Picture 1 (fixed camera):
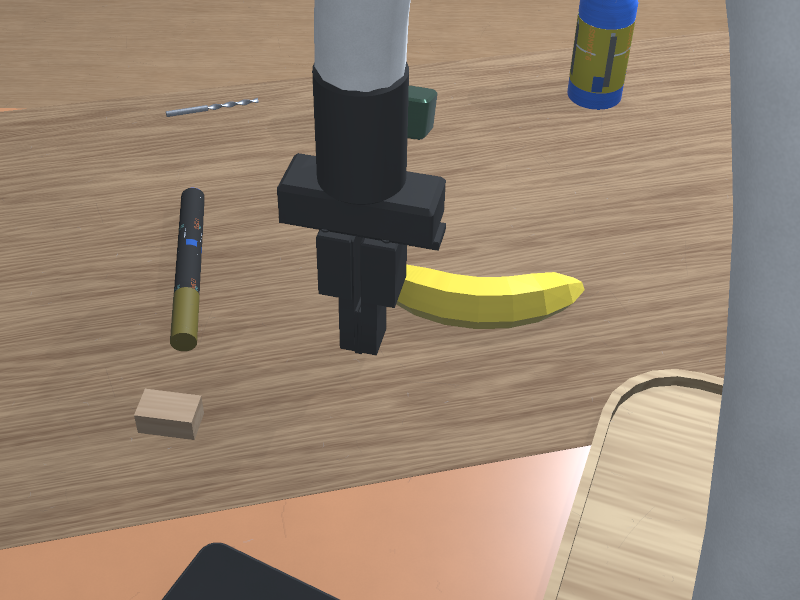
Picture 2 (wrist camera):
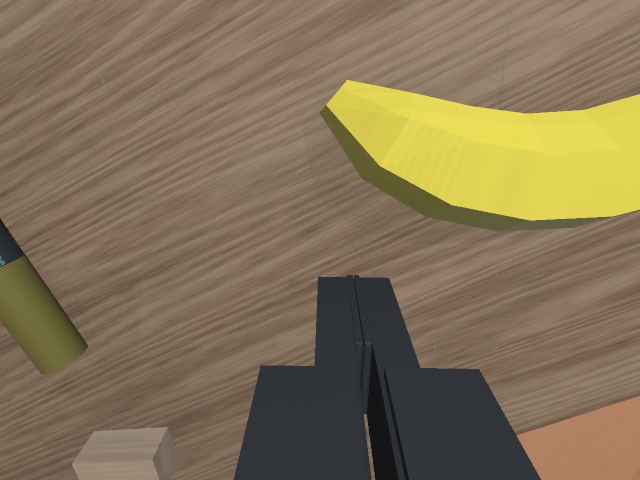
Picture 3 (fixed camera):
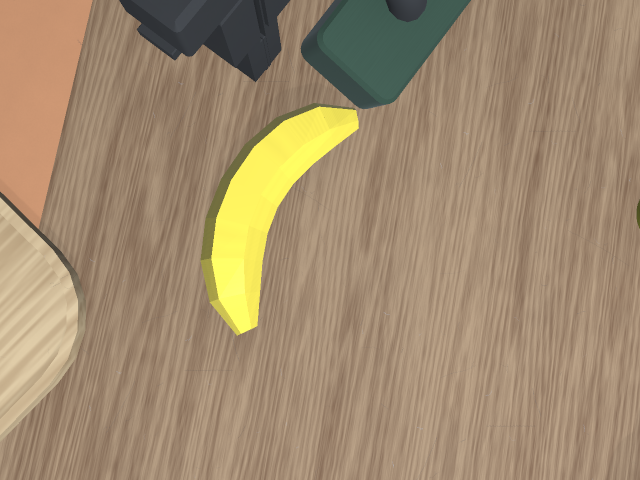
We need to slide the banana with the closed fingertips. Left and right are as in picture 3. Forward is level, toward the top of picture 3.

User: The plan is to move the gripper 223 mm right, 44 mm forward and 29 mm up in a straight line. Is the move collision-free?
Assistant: Yes.
